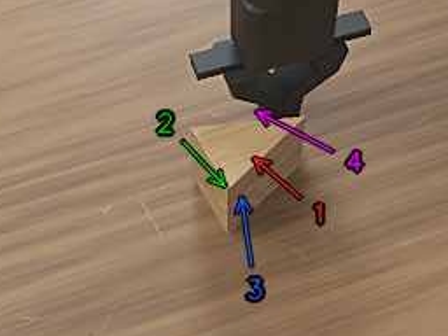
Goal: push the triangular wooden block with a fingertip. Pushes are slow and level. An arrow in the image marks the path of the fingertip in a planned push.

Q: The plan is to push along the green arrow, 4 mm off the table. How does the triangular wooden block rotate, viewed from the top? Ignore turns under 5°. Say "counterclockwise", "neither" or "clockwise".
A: counterclockwise
